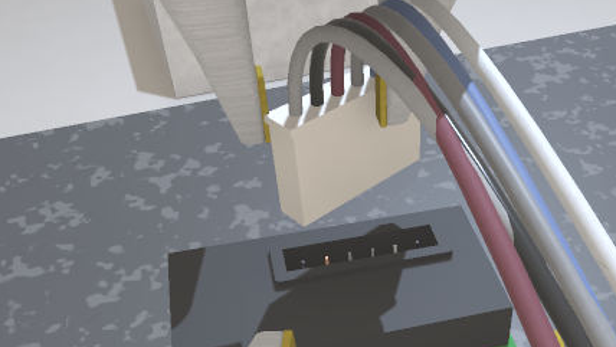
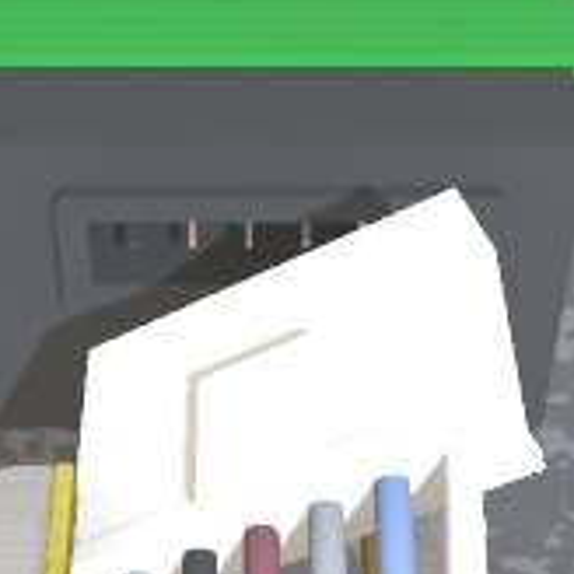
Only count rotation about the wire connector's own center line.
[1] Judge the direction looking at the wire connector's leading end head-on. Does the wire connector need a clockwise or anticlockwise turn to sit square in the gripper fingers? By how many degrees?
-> anticlockwise, 31 degrees
